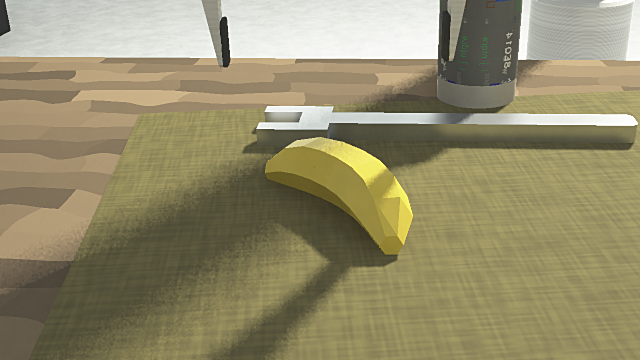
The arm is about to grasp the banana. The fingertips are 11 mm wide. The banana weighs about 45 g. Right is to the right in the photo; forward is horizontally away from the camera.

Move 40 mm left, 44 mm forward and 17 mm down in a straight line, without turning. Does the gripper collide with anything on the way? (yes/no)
no
